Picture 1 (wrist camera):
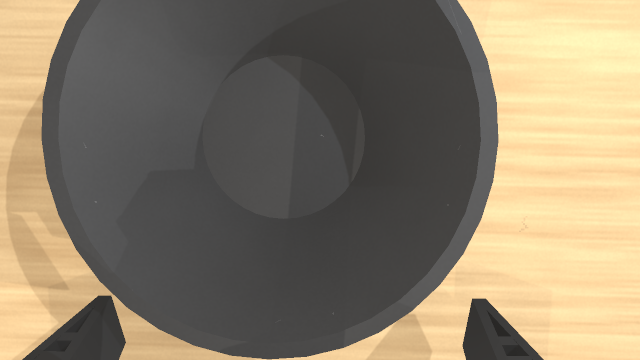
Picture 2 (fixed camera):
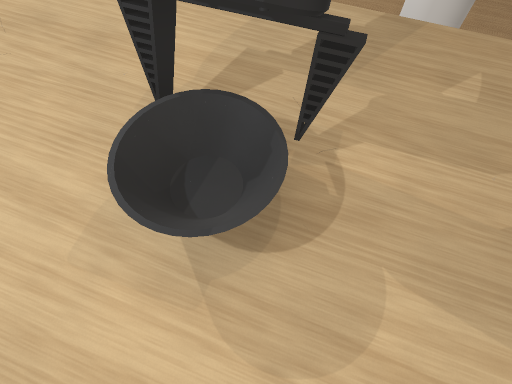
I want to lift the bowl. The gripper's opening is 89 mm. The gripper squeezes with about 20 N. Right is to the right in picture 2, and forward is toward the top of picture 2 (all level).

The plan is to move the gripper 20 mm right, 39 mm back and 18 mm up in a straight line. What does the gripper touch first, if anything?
The bowl
